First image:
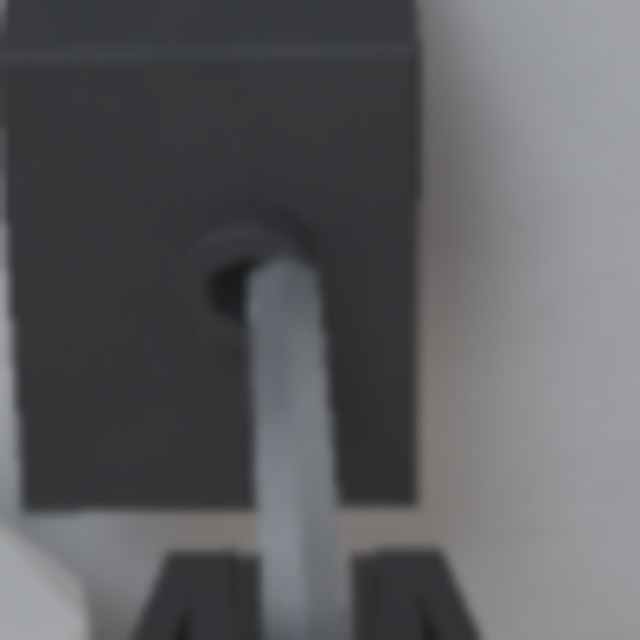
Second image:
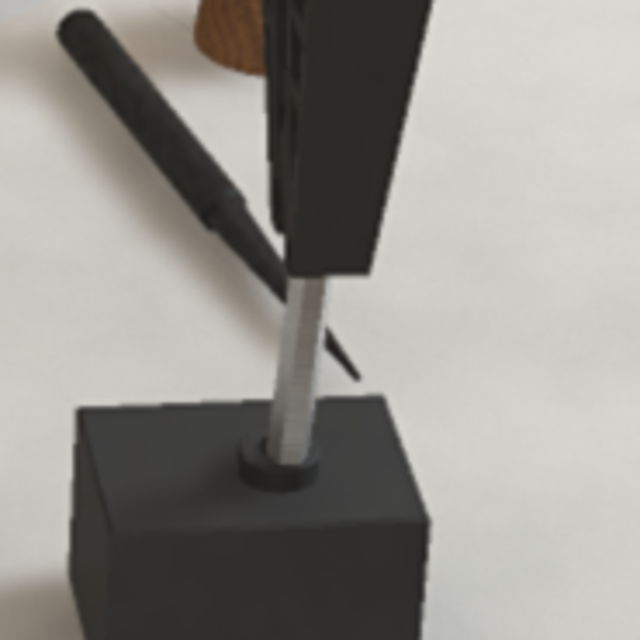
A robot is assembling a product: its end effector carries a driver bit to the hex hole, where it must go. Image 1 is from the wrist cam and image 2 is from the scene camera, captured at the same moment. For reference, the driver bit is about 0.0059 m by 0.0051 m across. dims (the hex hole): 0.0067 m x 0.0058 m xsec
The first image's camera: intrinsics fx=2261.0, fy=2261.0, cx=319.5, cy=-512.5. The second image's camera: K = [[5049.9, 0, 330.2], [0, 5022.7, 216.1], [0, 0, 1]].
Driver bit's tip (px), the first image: (283, 288)
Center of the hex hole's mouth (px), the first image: (246, 291)
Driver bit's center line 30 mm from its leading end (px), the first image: (300, 572)
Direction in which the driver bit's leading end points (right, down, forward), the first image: [-0.05, -0.27, 0.96]
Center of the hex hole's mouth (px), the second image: (278, 446)
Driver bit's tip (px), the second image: (286, 456)
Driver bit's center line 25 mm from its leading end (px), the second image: (307, 303)
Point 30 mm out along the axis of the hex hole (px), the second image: (292, 258)
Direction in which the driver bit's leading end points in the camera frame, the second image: [-0.12, 0.85, 0.52]
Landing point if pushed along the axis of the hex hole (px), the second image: (286, 457)
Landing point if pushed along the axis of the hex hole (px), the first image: (283, 285)
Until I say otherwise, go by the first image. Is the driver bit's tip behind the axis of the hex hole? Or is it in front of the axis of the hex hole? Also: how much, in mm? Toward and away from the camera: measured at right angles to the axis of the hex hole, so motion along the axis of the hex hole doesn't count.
In front, 0.6 mm
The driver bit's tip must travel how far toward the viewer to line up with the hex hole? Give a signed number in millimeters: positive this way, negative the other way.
-0.6
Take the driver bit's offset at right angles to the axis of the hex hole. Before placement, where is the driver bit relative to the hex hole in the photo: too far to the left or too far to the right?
It's too far to the right.
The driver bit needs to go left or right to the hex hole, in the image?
Left
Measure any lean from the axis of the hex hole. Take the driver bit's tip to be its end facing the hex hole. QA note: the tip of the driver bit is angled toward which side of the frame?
Left
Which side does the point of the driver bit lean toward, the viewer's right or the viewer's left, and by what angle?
The viewer's left, 2°
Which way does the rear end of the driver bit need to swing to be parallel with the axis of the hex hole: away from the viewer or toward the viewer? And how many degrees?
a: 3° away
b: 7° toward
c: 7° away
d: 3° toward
a
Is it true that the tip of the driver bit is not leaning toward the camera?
Yes
